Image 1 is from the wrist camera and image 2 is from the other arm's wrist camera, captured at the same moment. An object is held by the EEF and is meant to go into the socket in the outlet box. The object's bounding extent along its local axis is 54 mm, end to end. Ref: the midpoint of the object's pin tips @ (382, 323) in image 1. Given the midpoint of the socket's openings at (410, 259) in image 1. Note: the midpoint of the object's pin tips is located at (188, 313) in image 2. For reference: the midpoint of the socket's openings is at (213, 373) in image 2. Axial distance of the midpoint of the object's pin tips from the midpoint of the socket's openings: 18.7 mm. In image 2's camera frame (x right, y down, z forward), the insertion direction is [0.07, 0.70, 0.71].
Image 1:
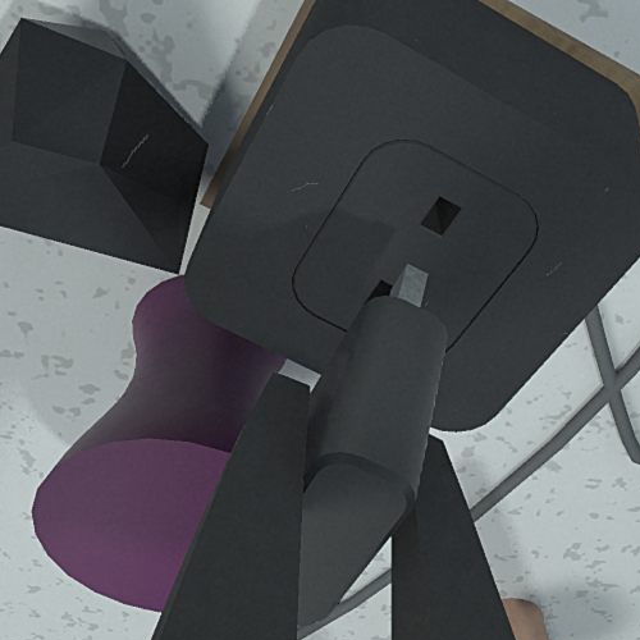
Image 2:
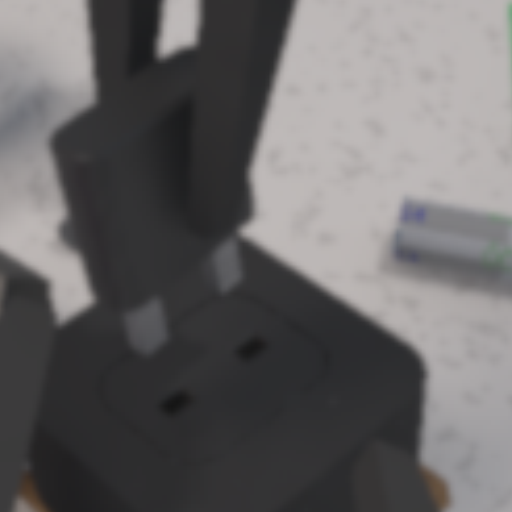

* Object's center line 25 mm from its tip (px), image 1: (356, 415)
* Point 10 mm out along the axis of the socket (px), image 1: (406, 289)
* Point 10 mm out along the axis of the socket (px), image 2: (210, 341)
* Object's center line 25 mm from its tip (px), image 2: (168, 219)
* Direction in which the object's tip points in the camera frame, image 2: [0.14, 0.71, 0.69]
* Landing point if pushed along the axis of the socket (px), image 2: (195, 375)
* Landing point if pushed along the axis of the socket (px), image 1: (391, 265)
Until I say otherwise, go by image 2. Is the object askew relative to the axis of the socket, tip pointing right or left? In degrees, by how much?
4° right
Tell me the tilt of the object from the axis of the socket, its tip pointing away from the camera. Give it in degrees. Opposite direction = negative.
-2
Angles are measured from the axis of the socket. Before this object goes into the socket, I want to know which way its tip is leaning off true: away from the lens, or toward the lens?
Toward the lens
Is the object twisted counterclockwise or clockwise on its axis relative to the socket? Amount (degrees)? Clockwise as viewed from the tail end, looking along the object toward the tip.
4° counterclockwise
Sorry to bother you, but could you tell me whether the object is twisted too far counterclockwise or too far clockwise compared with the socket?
Counterclockwise
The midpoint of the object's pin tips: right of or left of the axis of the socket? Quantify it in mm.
4.0 mm left
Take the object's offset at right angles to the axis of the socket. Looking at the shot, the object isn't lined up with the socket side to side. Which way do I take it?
Right
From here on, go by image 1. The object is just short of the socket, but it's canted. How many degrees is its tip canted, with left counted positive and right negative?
-5°
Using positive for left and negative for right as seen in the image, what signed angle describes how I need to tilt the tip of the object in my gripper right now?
5°
